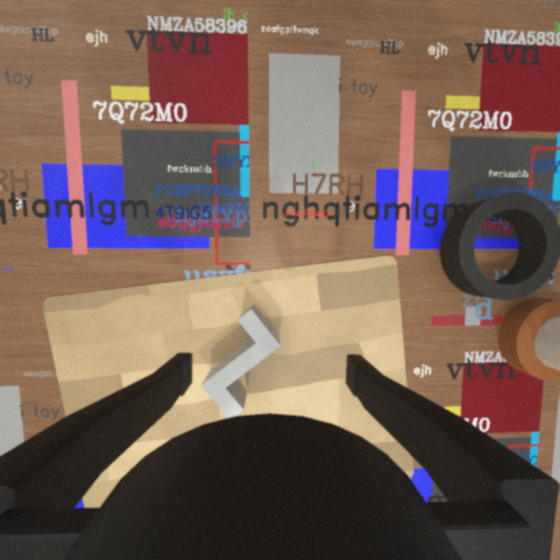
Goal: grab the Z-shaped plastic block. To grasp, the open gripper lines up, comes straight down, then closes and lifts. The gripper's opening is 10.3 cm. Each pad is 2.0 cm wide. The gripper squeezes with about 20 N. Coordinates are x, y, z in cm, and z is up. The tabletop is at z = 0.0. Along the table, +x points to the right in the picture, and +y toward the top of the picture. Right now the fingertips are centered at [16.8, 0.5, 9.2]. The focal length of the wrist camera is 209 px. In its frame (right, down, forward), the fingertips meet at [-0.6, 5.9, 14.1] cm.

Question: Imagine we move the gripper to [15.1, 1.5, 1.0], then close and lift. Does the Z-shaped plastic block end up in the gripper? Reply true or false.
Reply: true
